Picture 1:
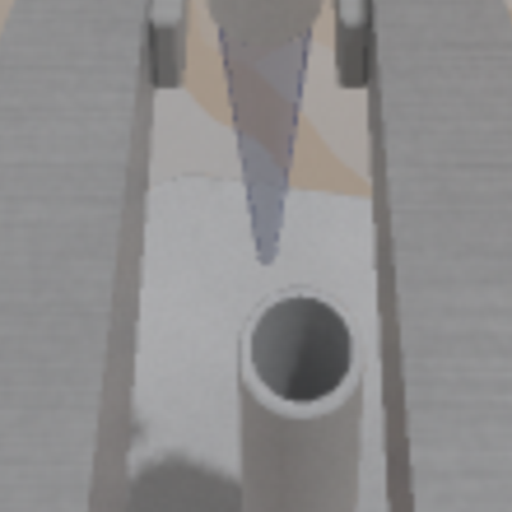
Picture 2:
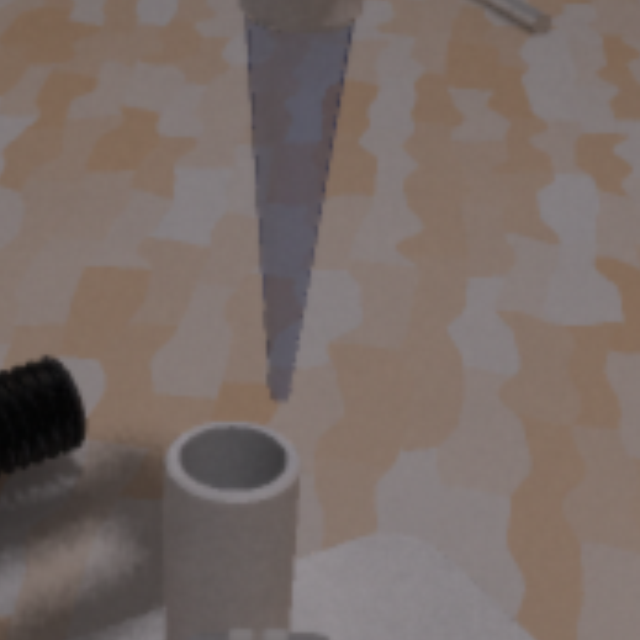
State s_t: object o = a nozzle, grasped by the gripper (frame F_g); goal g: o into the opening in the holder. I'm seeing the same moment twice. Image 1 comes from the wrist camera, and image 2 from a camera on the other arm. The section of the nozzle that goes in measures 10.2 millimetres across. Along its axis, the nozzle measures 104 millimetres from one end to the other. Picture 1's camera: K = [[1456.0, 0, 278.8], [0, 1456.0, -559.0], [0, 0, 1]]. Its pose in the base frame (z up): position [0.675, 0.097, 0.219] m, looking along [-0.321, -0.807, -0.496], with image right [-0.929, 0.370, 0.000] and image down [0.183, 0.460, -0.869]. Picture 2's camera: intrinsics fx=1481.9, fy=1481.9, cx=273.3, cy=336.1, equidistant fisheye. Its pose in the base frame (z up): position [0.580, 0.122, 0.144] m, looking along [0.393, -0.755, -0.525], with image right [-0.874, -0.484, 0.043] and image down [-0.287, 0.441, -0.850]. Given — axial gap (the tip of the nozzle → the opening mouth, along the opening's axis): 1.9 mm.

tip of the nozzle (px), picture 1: (266, 255)
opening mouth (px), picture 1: (301, 347)
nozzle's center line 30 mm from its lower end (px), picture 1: (265, 85)
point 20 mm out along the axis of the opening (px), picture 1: (302, 238)
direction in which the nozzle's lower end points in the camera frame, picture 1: [0.00, 0.87, 0.50]
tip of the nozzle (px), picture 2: (279, 396)
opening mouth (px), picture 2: (233, 457)
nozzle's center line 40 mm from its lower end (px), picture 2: (298, 42)
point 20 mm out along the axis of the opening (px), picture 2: (239, 288)
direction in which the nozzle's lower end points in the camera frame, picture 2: [-0.04, 0.85, 0.52]
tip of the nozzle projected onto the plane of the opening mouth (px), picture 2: (278, 410)
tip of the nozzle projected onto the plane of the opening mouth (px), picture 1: (266, 265)
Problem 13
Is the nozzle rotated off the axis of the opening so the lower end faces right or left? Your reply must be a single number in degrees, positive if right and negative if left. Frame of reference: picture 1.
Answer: 0
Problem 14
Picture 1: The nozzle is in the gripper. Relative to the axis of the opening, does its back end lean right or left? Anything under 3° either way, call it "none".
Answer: none
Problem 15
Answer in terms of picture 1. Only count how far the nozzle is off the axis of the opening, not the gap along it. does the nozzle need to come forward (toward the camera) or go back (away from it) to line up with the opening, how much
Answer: forward, 9 mm
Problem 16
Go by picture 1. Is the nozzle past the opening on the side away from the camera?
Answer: Yes
